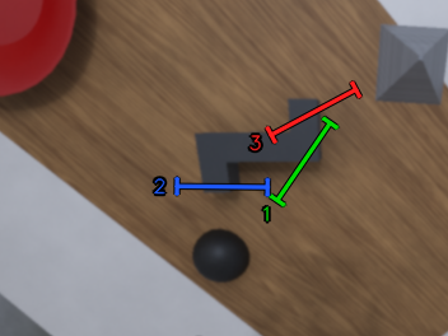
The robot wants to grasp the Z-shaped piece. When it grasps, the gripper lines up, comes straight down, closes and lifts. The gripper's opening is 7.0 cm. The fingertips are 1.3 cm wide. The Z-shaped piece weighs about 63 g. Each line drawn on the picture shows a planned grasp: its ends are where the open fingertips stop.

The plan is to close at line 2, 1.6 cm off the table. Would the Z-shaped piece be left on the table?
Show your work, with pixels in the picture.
Open fingertips: [177, 186] and [267, 187]
Way in: clear.
The fingers overlap it by 1.0 cm from their tips.
Width at the pads: 1.9 cm
Once gripped, the pads press on it head-on.
Weight: about 63 g
Center of mass: [262, 146], 4.4 cm horizontally from the middle of where it's gripped
The pads can hold that.
Answer: No.
